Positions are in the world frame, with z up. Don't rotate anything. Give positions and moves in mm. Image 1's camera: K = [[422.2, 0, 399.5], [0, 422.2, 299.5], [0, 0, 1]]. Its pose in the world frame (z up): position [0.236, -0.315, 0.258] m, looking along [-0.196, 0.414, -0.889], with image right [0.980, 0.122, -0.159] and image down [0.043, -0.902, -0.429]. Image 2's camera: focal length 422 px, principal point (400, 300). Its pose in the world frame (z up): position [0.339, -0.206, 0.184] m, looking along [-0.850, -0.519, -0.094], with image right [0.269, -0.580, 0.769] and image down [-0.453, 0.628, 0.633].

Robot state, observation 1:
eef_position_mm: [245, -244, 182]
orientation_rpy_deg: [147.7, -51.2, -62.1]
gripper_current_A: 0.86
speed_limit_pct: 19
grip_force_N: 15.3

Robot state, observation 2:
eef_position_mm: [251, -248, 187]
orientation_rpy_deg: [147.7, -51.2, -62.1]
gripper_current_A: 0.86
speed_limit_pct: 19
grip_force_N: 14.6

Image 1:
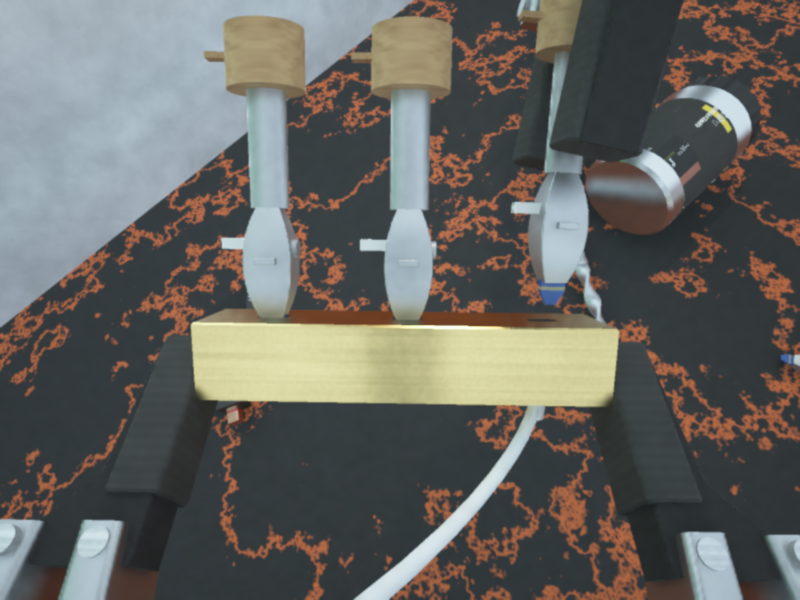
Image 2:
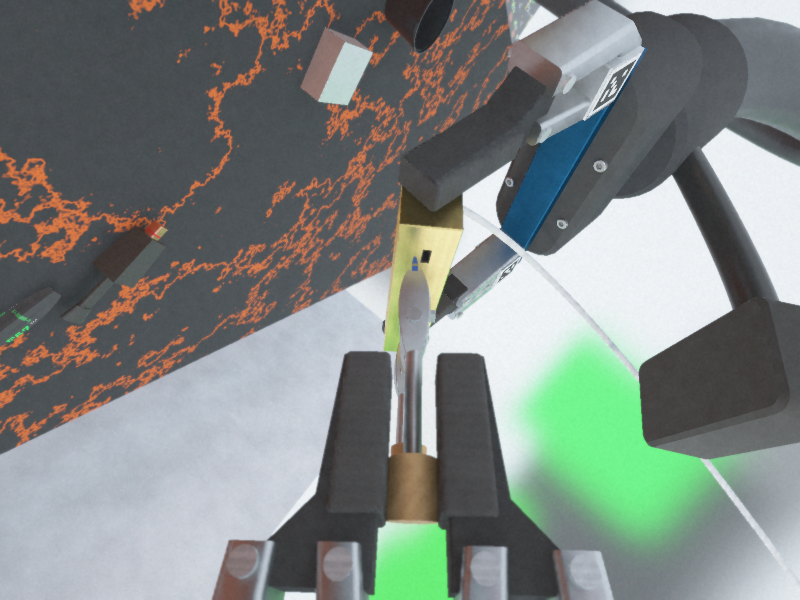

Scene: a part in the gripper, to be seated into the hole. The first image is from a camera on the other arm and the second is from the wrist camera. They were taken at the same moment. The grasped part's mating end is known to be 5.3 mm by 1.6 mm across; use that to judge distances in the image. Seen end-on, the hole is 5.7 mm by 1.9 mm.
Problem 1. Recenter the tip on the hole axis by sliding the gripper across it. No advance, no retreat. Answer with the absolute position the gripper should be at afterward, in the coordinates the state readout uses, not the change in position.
[249, -250, 190]
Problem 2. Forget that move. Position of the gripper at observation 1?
[245, -244, 182]
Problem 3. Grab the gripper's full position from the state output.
[251, -248, 187]
